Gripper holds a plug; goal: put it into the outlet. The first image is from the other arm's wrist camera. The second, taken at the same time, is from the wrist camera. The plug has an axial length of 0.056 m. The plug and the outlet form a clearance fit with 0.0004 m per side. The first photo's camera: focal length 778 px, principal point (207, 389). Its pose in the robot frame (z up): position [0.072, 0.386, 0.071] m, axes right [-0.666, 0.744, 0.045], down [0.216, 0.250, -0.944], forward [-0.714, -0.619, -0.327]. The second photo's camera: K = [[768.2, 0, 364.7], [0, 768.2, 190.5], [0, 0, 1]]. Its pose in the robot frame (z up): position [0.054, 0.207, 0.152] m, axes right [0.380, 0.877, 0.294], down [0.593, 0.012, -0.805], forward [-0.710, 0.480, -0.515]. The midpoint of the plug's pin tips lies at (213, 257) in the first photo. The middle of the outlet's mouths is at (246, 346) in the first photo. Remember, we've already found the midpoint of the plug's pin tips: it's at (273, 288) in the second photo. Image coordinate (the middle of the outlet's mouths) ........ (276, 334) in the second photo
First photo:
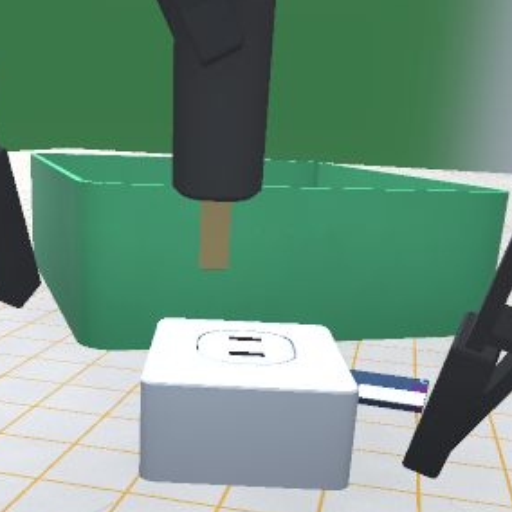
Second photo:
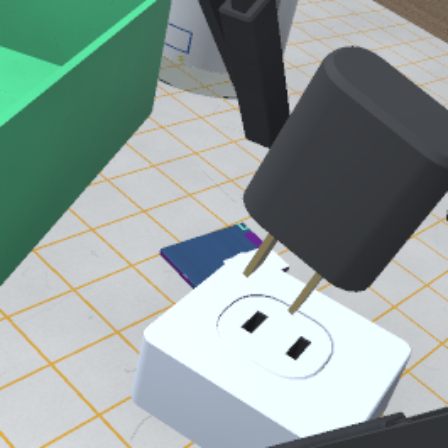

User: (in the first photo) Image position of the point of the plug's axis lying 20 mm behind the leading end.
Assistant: (216, 169)
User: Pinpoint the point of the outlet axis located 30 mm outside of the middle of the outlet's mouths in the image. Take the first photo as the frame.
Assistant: (254, 215)
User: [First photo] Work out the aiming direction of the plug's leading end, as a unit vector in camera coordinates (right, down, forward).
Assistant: [-0.03, 0.84, 0.54]
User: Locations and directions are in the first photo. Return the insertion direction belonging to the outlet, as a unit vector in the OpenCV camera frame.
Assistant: [-0.04, 0.94, 0.33]
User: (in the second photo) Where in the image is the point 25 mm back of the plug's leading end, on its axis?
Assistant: (326, 213)
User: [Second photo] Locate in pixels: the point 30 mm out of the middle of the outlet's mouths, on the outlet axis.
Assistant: (308, 239)
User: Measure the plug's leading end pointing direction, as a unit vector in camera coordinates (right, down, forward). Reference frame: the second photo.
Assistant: [-0.49, 0.67, 0.56]
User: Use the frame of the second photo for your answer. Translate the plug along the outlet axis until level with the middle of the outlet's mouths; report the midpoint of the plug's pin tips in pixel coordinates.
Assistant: (253, 352)
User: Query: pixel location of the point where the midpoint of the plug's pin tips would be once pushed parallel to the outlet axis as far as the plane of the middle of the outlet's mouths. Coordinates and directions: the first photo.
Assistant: (209, 343)
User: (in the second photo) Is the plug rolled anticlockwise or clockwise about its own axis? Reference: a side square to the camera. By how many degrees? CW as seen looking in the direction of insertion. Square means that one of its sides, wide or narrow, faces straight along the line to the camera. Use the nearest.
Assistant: 7° clockwise
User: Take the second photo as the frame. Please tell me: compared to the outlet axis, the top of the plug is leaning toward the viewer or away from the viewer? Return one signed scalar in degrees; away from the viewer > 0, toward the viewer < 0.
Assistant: -5
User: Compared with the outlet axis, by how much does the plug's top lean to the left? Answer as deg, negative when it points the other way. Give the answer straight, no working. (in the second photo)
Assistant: -13
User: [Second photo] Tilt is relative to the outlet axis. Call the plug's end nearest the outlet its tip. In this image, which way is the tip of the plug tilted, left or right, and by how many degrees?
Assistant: Left, 13 degrees
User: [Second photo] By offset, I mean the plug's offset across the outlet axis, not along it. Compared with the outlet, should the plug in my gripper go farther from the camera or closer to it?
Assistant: It should go farther from the camera.
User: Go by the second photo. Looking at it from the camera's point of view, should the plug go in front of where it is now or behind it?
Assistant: behind
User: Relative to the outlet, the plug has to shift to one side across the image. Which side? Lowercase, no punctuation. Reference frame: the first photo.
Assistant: right
